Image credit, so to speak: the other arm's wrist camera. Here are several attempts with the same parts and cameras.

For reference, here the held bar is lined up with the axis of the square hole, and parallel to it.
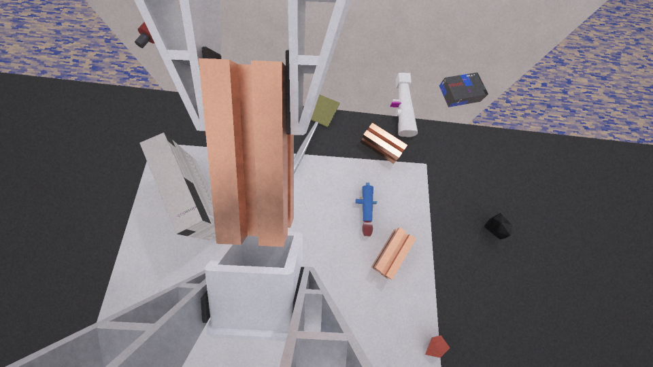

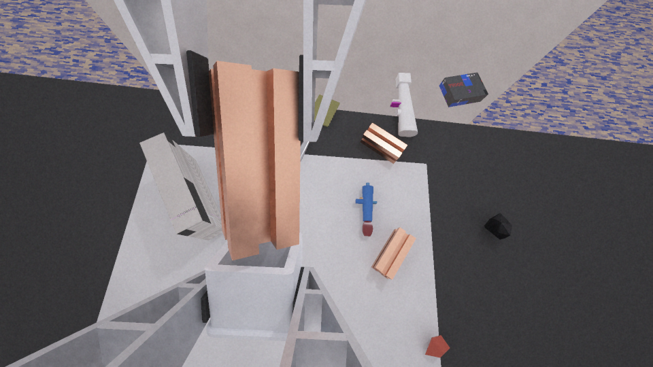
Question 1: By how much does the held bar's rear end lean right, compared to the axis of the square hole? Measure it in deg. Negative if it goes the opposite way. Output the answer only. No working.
0
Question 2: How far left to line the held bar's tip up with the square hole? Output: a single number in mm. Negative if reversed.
-0.2
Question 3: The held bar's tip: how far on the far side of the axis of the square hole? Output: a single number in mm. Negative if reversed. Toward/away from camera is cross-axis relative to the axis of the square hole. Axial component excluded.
-2.2
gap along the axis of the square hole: 5.6 mm

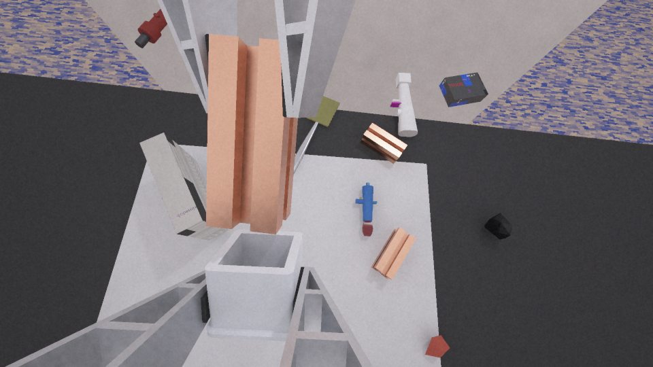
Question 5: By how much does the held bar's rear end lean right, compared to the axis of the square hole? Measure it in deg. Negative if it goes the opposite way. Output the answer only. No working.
+5
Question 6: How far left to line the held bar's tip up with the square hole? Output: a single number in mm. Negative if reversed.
-1.8
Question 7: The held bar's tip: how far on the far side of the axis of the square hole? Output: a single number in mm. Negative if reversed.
-1.9
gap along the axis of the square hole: 12.0 mm

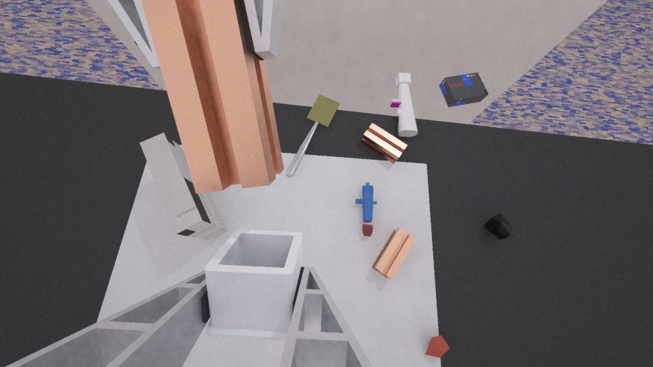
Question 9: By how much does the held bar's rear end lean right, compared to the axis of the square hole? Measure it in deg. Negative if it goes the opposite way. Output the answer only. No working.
-9
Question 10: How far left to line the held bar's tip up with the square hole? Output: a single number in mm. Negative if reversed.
-3.6
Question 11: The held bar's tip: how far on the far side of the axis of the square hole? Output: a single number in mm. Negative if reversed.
-2.1
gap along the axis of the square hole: 25.2 mm

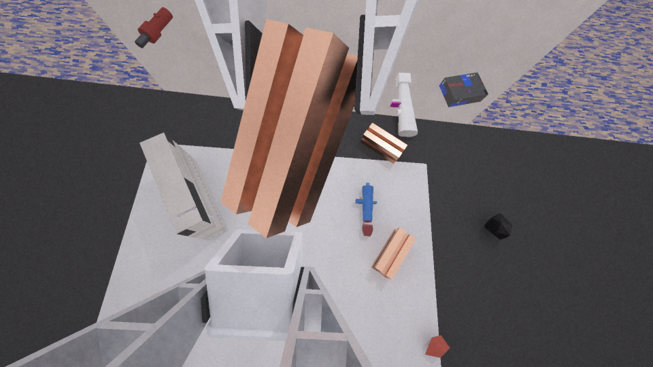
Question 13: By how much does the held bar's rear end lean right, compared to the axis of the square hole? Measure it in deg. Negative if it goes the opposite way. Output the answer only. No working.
+17
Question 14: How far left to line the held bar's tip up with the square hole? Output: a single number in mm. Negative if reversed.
+2.8
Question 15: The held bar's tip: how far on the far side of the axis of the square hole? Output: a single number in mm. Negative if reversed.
-4.2
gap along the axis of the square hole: 14.8 mm

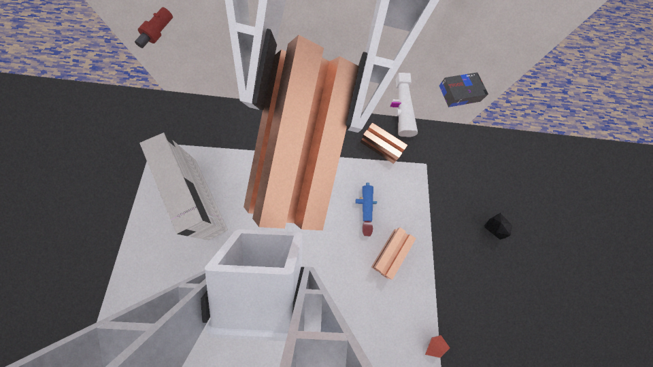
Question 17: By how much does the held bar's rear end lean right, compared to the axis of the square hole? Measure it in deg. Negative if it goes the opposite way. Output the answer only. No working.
+13
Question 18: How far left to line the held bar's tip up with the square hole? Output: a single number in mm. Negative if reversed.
+7.1
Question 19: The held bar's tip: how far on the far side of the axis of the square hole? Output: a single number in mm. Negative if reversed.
-3.7
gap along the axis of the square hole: 12.5 mm
